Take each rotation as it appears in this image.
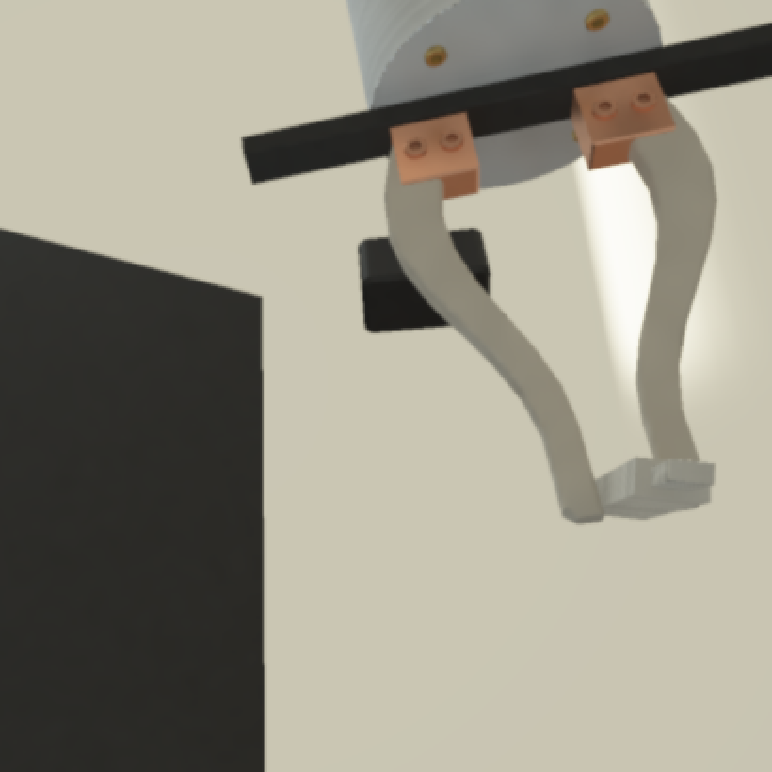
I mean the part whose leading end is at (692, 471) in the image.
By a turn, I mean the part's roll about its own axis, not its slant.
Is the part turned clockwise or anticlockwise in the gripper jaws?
clockwise
